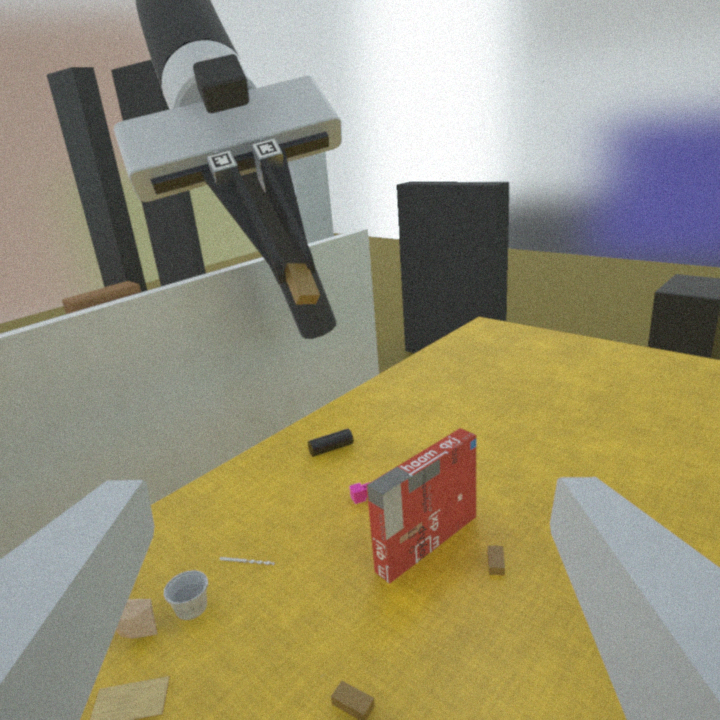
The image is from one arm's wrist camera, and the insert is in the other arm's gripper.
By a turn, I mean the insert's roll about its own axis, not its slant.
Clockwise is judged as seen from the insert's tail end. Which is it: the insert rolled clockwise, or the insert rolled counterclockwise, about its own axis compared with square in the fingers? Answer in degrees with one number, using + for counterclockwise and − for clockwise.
23

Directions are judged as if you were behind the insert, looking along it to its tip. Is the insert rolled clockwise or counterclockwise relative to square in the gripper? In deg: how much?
23° counterclockwise

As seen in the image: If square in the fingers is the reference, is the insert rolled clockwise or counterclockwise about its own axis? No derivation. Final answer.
Clockwise

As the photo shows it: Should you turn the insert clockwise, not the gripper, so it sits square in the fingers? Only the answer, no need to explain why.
No
